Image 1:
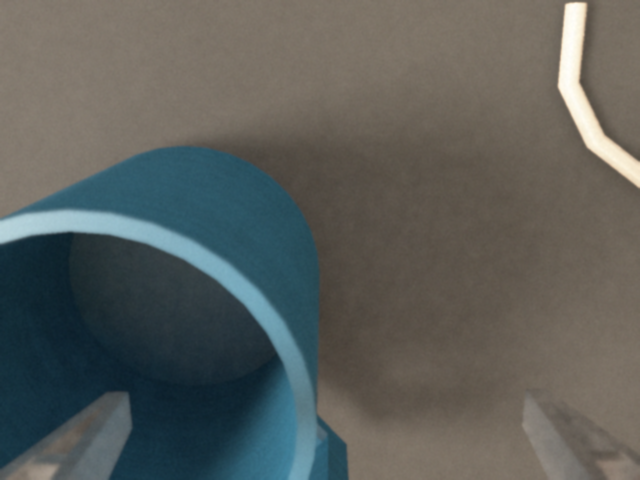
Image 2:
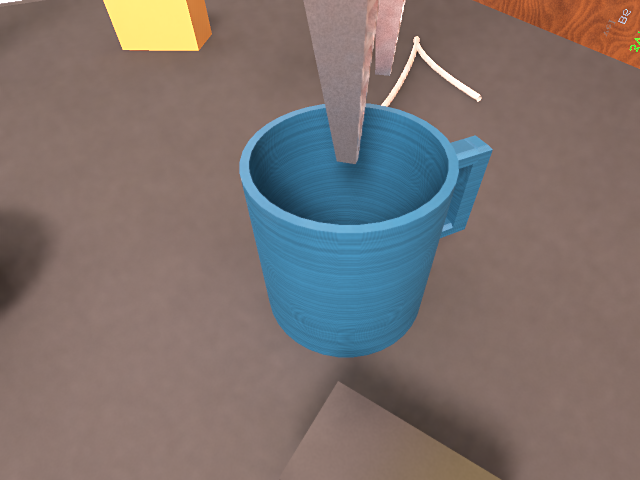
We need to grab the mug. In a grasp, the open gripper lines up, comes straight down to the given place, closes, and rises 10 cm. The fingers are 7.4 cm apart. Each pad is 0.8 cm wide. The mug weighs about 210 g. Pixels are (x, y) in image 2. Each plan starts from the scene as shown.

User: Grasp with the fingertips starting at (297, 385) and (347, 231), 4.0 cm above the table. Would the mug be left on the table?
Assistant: No.

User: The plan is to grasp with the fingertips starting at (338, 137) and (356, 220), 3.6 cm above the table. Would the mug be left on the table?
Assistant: No.

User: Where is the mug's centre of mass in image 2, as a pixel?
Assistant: (356, 238)

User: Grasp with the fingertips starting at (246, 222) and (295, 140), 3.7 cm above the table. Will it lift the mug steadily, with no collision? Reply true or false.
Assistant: false

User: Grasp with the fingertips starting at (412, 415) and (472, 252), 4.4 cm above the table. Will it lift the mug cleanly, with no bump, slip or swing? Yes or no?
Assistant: No

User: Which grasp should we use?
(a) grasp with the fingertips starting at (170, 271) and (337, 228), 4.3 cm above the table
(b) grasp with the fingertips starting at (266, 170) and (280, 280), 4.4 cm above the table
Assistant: (a)

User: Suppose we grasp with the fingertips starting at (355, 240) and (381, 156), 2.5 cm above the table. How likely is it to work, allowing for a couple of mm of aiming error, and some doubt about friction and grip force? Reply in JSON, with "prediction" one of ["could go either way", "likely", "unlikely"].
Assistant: {"prediction": "likely"}

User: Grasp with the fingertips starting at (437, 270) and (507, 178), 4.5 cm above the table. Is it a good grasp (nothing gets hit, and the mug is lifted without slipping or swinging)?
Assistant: No.
